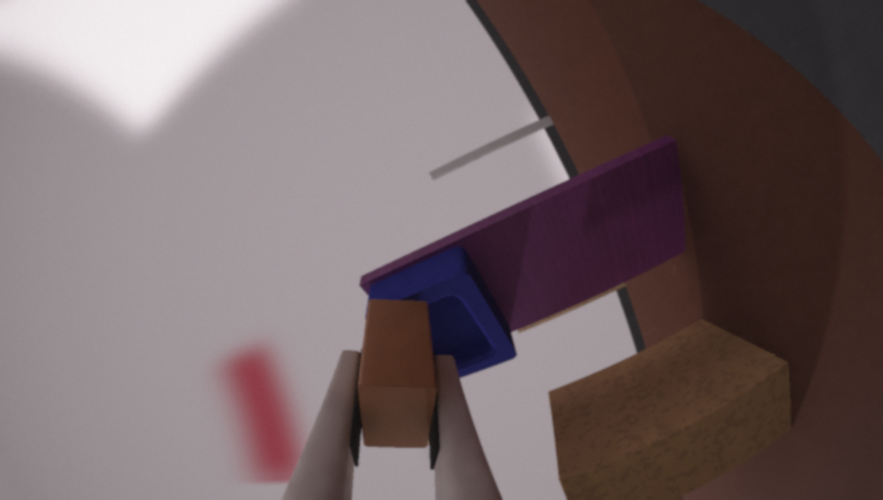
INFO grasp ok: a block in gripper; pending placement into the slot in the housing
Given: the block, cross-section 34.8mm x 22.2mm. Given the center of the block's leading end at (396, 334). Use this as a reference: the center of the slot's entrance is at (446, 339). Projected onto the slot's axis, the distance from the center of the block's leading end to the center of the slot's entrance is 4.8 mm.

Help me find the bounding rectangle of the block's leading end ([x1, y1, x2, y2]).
[368, 298, 428, 365]

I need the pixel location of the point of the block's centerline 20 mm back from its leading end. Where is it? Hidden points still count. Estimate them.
(396, 372)

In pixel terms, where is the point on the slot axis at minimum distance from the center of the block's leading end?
(447, 348)

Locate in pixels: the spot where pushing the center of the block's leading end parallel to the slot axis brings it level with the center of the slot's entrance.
(397, 326)

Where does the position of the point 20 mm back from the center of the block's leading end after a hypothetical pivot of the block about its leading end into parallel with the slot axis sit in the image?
(394, 375)

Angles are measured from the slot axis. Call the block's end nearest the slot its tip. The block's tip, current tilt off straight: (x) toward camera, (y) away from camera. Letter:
y

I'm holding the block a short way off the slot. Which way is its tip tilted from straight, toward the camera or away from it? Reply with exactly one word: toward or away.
away

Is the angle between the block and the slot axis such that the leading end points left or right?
Left

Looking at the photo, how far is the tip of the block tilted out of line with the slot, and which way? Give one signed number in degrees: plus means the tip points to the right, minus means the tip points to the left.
-2°

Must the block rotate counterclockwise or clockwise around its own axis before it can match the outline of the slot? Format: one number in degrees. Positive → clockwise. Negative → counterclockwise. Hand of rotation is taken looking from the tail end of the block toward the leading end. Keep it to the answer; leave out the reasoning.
-34

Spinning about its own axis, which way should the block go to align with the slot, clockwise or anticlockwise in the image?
It should go anticlockwise.

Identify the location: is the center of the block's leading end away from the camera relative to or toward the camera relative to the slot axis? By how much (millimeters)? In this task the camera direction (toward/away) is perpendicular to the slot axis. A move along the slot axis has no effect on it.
8.9 mm toward

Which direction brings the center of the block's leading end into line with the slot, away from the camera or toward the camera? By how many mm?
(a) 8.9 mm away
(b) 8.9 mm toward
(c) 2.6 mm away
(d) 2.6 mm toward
a
